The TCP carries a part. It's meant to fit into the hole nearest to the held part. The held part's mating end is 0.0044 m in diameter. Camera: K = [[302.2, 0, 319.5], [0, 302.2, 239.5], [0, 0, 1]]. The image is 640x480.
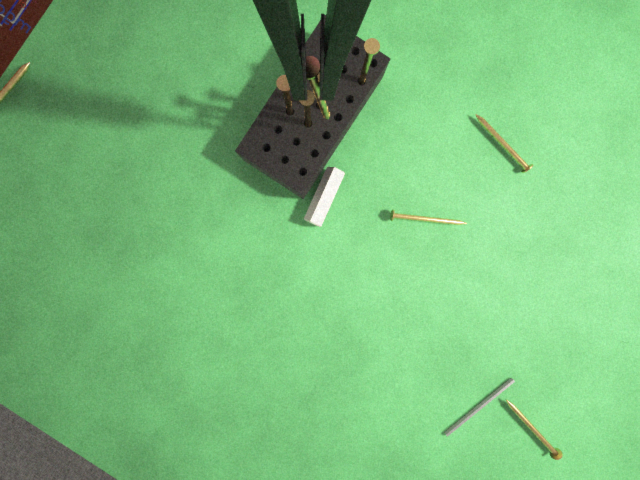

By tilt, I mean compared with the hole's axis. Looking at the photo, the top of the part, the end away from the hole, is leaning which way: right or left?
left
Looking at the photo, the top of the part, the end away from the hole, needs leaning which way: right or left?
right
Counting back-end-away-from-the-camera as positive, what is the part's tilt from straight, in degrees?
-3 degrees
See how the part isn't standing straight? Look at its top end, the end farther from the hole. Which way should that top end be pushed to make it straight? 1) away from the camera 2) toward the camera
1
